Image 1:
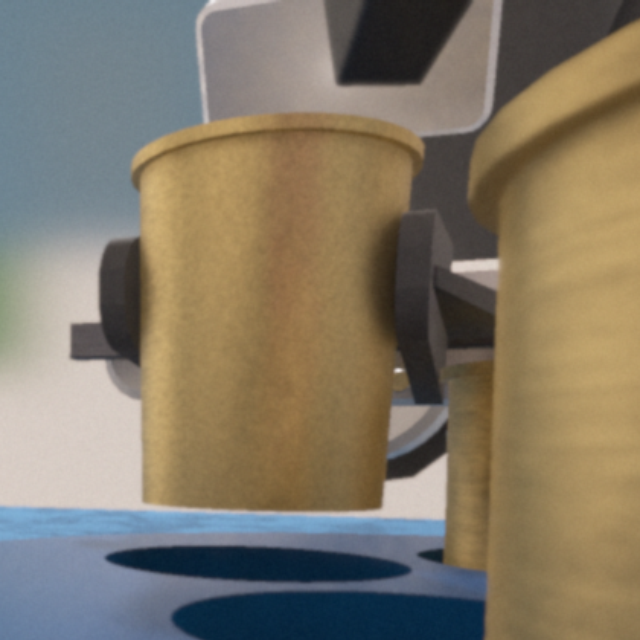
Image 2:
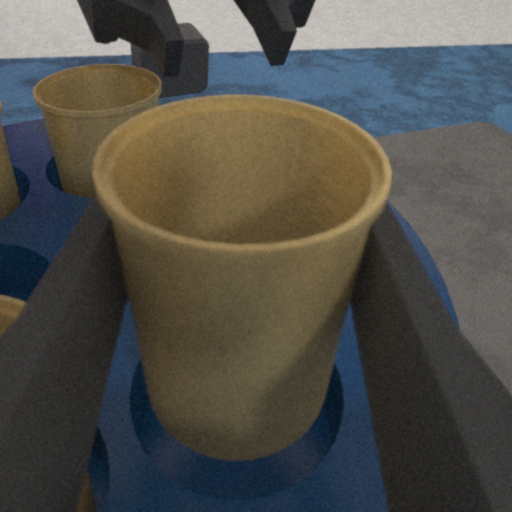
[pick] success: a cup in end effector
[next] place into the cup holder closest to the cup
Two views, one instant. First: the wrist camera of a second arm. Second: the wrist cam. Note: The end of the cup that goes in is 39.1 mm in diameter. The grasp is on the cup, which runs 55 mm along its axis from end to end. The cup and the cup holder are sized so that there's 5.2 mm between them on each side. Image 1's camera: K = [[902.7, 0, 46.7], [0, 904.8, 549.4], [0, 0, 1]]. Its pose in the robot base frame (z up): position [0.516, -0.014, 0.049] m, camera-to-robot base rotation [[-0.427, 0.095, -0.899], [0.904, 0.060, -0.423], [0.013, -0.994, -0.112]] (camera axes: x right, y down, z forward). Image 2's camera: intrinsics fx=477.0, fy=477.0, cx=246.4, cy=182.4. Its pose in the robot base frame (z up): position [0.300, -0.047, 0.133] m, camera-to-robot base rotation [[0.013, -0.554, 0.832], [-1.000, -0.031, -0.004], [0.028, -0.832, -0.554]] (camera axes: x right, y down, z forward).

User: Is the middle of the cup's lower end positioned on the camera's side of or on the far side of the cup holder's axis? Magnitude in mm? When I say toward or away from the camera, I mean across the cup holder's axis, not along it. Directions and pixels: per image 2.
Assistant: 2.4 mm to the camera's side
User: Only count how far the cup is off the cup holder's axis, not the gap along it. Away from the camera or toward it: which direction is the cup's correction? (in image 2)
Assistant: Away from the camera.
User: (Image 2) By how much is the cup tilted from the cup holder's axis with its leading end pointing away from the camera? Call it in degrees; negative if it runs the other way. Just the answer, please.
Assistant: 0
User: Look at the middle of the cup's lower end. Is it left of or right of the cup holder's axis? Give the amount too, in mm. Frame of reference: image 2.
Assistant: 0.1 mm left
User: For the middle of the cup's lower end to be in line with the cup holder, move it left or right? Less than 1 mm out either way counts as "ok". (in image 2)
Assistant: ok
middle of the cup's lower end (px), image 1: [258, 504]
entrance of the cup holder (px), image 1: [252, 561]
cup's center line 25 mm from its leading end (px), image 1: [264, 352]
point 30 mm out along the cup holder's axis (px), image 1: [259, 377]
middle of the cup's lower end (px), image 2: [237, 368]
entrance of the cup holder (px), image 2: [237, 383]
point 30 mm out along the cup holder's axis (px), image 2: [239, 293]
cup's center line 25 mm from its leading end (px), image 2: [239, 287]
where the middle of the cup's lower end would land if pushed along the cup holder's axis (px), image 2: [236, 393]
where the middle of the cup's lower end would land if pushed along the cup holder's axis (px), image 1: [256, 559]
